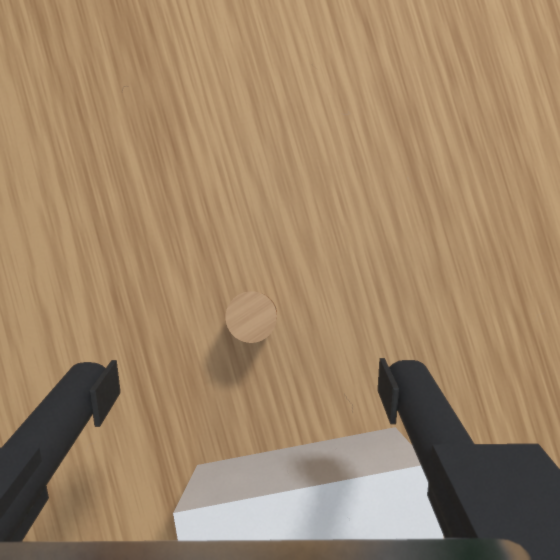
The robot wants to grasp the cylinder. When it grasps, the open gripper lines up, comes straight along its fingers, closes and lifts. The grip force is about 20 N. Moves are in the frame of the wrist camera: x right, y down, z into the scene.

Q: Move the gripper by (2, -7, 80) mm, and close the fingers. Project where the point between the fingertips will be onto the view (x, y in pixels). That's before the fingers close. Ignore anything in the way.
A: (262, 328)

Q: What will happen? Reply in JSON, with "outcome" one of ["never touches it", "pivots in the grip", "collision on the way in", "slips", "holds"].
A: {"outcome": "holds"}
